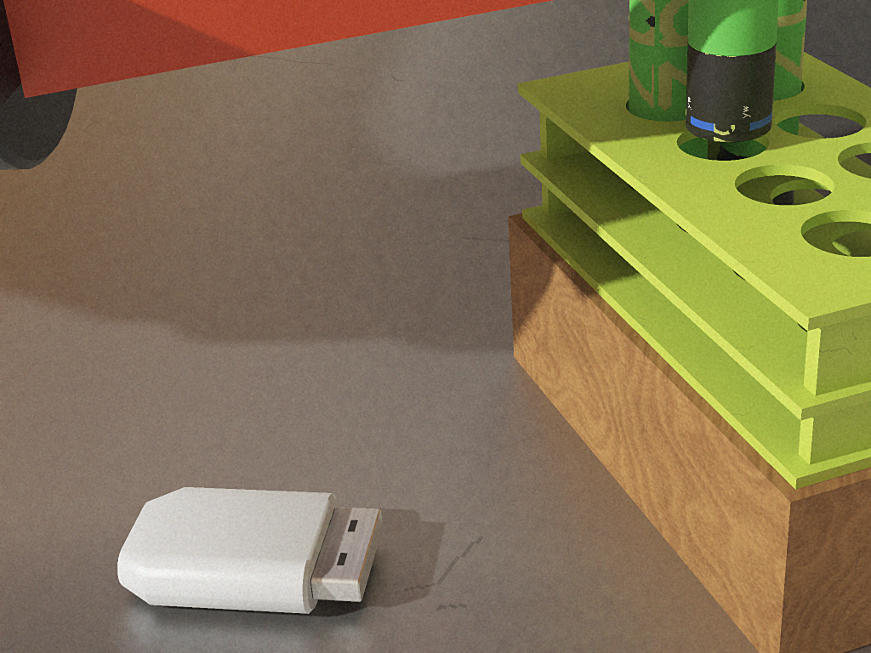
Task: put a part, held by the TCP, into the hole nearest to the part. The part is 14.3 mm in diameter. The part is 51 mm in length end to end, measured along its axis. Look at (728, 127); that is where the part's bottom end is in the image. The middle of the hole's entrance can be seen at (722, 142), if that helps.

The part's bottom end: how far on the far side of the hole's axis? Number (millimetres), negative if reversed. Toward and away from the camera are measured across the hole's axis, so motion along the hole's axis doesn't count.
1
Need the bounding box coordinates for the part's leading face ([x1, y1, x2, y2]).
[685, 111, 771, 143]
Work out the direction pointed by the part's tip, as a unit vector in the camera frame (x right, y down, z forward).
[0.06, 0.86, 0.51]
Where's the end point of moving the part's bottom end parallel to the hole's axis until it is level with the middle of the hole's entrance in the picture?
(727, 140)
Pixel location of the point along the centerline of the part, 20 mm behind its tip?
(733, 12)
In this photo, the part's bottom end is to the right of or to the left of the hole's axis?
Right
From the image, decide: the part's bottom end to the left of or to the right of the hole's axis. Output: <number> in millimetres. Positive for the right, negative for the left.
1
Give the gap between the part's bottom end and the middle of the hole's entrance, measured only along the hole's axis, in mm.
2 mm
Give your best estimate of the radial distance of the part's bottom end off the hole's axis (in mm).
1 mm
